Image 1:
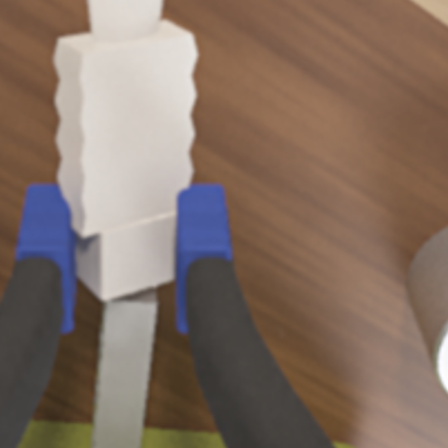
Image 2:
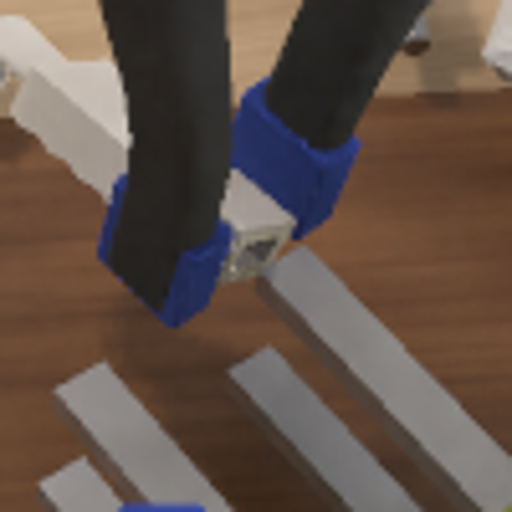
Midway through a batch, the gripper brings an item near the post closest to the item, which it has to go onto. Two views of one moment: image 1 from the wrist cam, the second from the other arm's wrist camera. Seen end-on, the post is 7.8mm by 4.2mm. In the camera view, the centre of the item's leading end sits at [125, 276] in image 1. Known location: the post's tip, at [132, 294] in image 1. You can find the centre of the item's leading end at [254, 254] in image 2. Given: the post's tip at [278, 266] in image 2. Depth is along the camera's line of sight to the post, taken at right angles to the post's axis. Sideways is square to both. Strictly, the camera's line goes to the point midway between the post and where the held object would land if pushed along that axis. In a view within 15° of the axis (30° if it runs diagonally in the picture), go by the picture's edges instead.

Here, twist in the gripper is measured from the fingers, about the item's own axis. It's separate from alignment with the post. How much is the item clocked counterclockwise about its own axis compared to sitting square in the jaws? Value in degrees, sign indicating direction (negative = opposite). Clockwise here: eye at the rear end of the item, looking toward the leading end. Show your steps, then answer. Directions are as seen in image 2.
Across its leading end, its midline runs from [237, 282] to [272, 225]
Square in the fingers, that would run from [249, 276] to [260, 231]
So it's rolled about 30° counterclockwise
Answer: 30
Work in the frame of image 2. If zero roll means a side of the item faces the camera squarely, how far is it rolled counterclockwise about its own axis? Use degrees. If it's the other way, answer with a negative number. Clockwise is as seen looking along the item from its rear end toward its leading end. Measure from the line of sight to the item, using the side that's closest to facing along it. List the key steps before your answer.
Across its leading end, its midline runs from [237, 282] to [272, 225]
Square to the camera, that would run from [230, 281] to [279, 226]
So it's rolled about 26° clockwise
Answer: -26
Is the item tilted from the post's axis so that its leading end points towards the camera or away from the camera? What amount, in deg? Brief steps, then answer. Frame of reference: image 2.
Leading end at [254, 254]
50 mm back along its center line: [9, 42]
If it were straight, that would be at [32, 17]
The difference has a component of 0.1 px away from the camera
At about 3.62 px/mm, that's 0.1 / 3.62 = 0.0 mm
Its rear end leans asin(0.0 / 50) = 0° that way
Answer: 0°
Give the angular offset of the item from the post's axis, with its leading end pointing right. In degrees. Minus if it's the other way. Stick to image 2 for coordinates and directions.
5
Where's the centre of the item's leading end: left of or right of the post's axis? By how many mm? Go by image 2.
1.1 mm left
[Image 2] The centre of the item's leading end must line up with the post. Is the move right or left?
right
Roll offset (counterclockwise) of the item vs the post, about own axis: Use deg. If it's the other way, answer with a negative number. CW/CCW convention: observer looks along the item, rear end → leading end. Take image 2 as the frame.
30
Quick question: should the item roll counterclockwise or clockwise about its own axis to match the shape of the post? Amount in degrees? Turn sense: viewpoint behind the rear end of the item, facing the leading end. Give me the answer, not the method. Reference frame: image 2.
30° clockwise
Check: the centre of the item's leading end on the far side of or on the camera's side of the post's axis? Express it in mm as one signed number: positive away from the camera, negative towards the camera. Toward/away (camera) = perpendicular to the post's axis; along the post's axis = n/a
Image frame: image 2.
-0.8
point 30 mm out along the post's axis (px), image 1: [149, 124]
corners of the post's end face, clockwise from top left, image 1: [108, 285], [156, 288], [156, 304], [107, 300]
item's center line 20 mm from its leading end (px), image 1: [125, 161]
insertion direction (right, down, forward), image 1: [-0.08, 0.87, 0.49]
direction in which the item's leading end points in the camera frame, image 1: [-0.01, 0.89, 0.45]
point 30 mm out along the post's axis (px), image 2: [140, 119]
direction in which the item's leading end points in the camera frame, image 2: [0.62, 0.66, -0.42]
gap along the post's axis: 3.3 mm
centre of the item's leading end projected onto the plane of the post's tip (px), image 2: [271, 271]
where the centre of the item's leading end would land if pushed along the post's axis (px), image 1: [123, 294]
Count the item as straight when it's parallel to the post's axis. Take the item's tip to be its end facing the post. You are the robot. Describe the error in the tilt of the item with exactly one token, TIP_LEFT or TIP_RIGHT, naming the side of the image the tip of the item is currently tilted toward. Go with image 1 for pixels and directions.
TIP_RIGHT
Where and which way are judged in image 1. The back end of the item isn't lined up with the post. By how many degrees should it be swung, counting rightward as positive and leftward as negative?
+5°
